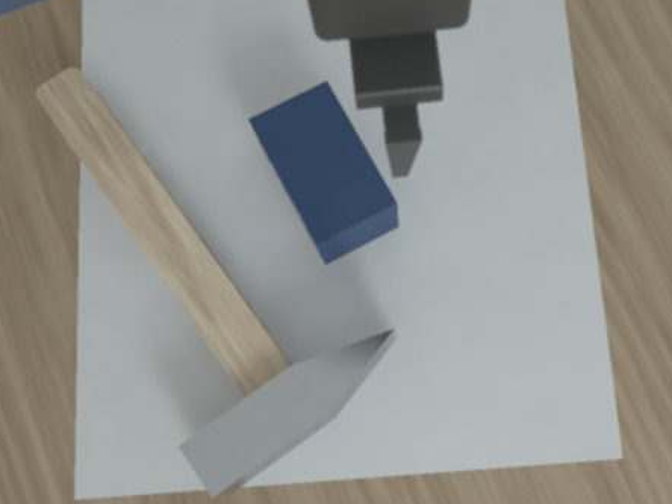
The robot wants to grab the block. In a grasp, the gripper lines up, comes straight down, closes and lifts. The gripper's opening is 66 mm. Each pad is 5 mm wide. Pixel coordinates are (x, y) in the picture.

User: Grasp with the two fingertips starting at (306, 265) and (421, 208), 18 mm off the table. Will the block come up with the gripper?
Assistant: No
